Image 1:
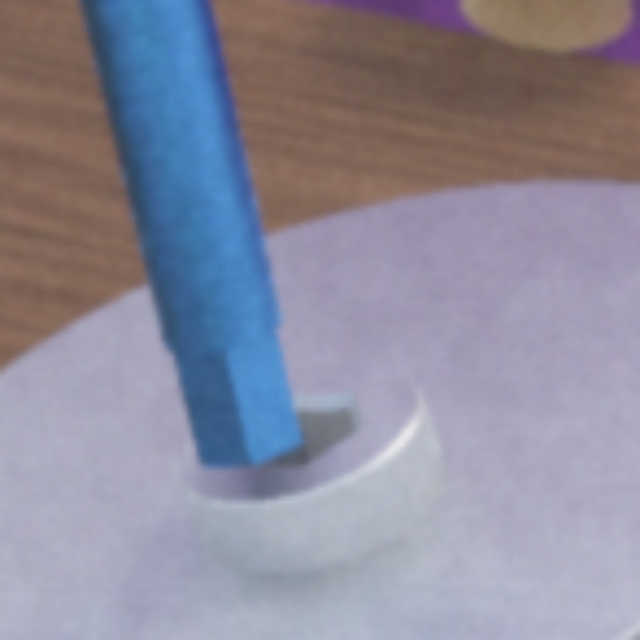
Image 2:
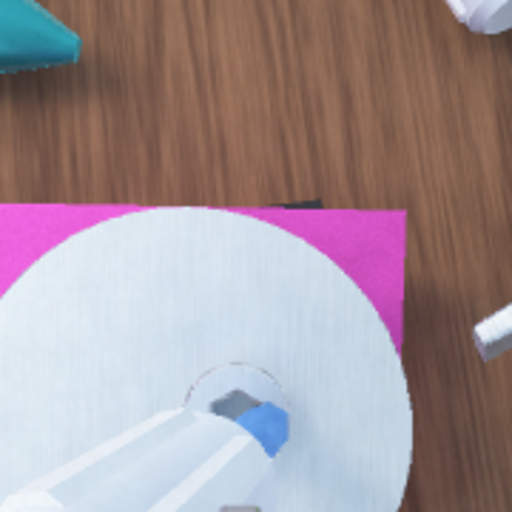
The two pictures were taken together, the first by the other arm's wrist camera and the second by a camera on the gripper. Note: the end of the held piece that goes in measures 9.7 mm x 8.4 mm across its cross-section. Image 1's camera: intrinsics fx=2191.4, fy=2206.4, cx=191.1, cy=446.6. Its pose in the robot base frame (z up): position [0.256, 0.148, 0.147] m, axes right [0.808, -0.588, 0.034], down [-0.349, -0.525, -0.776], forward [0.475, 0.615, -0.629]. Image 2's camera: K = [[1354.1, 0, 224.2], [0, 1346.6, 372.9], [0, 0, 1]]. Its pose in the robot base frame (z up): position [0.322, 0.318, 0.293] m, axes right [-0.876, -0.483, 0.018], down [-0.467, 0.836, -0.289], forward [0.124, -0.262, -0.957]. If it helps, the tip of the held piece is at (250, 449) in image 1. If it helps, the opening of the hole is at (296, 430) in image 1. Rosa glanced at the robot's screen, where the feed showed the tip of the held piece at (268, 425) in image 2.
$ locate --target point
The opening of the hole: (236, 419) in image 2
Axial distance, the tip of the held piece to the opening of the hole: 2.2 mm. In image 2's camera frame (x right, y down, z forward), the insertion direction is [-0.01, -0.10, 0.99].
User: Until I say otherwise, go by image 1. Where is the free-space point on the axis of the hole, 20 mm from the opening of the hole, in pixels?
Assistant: (221, 215)
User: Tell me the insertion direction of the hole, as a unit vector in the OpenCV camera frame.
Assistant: [0.32, 0.83, 0.46]
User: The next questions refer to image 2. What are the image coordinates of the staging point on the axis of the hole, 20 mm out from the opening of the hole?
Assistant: (239, 434)
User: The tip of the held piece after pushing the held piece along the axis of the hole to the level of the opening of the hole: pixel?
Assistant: (267, 423)
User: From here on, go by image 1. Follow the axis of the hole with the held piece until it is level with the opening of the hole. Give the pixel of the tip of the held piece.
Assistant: (258, 472)
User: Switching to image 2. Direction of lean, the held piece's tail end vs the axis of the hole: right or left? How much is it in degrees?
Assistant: 10 degrees left
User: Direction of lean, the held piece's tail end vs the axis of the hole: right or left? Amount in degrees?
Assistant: 10 degrees left
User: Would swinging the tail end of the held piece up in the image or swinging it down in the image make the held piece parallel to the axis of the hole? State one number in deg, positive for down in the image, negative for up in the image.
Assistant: 1
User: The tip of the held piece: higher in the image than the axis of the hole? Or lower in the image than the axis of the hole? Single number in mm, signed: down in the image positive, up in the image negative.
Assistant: 0.8
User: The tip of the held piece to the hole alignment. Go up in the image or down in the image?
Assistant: up
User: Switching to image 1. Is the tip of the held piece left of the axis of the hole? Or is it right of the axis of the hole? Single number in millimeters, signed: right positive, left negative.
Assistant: -4.1
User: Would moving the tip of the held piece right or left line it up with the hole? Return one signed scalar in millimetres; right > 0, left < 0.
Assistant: 4.1
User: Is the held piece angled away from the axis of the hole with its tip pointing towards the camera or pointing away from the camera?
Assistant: towards
